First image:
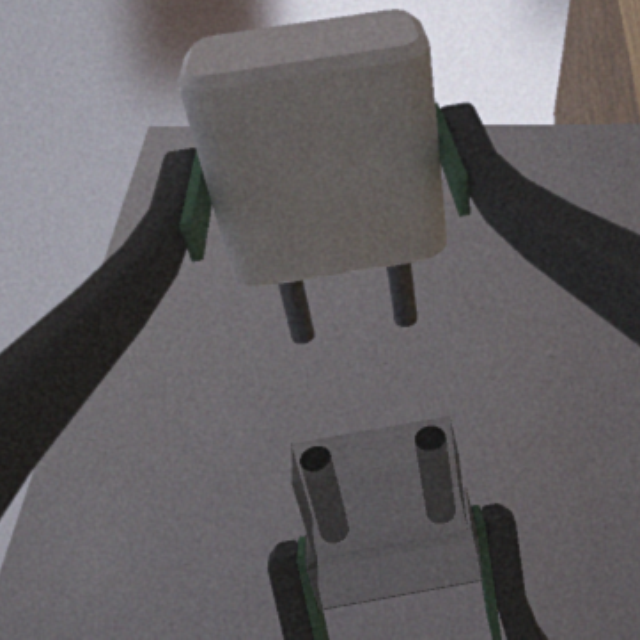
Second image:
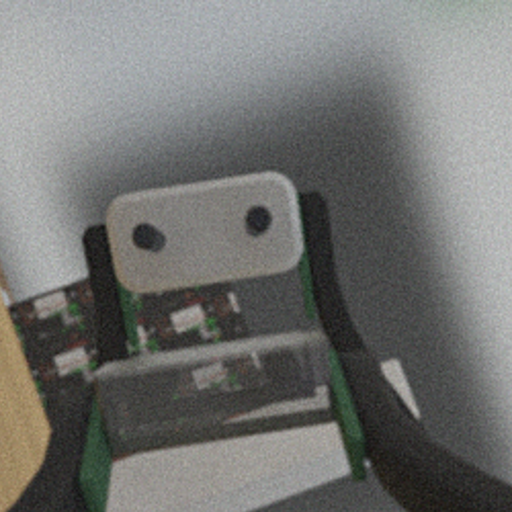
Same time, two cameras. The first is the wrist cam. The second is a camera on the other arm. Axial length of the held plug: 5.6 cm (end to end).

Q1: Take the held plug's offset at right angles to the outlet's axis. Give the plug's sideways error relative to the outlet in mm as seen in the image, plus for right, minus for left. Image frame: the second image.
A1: -3.0 mm
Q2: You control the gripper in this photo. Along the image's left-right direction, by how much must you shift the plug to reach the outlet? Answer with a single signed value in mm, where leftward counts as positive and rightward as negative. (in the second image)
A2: -3.0 mm
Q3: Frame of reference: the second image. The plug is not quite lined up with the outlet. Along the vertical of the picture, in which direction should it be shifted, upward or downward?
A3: Downward
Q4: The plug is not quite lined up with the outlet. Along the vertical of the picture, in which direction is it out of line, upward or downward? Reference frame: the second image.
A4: Upward
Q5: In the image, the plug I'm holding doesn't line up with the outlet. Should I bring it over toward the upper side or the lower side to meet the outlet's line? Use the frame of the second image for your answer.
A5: lower
